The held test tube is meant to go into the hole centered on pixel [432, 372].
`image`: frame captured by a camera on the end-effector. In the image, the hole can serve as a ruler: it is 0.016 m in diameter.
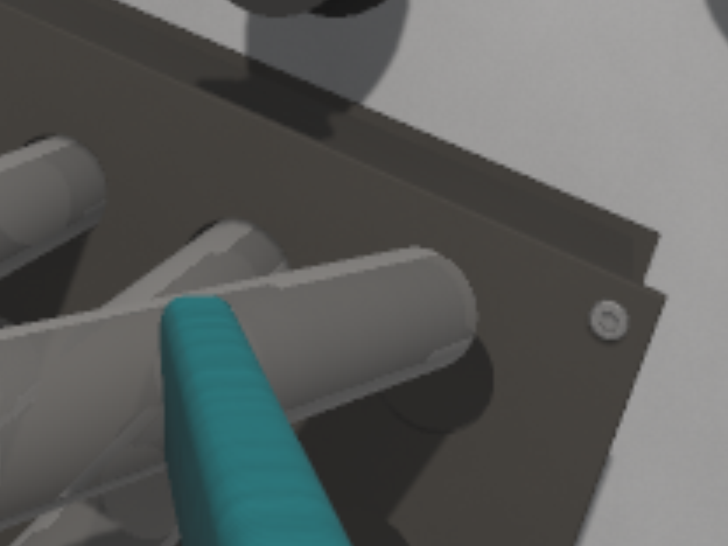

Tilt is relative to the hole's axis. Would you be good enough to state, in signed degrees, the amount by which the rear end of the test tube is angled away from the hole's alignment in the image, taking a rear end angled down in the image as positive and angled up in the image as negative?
-5°

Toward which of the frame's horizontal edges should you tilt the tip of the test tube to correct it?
Toward the top edge

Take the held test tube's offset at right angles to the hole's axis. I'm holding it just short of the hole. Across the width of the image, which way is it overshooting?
To the right.

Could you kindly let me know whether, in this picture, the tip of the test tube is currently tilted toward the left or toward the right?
The tip is tilted toward the right.

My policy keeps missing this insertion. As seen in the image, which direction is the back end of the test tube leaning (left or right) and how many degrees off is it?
Left, 15 degrees

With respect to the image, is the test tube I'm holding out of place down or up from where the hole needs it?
up
